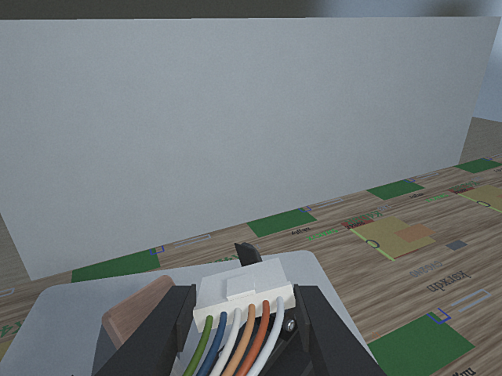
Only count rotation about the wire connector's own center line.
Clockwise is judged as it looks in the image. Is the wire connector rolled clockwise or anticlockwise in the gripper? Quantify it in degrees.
anticlockwise, 15 degrees
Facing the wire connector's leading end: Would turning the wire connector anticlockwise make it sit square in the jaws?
yes
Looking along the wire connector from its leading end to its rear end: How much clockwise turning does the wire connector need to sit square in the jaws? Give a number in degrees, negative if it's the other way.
-15
